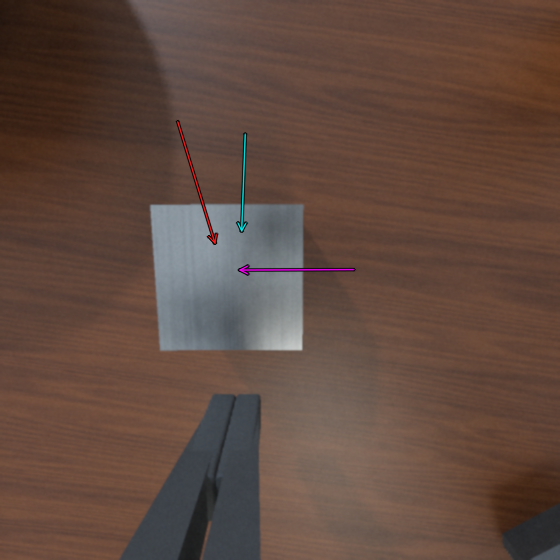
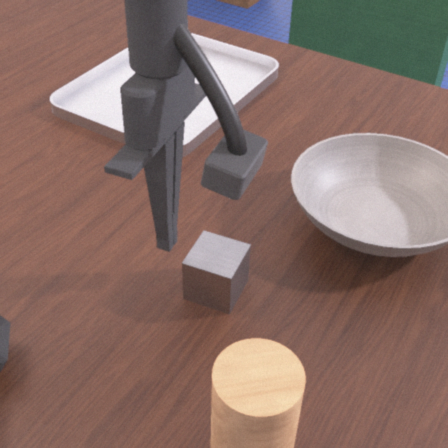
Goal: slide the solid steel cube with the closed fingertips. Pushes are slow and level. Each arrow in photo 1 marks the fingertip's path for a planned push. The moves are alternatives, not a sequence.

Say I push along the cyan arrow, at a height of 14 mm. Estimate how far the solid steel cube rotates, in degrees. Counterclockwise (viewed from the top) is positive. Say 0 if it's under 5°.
0

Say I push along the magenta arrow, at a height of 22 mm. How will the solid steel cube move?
It slides along with almost no turn.
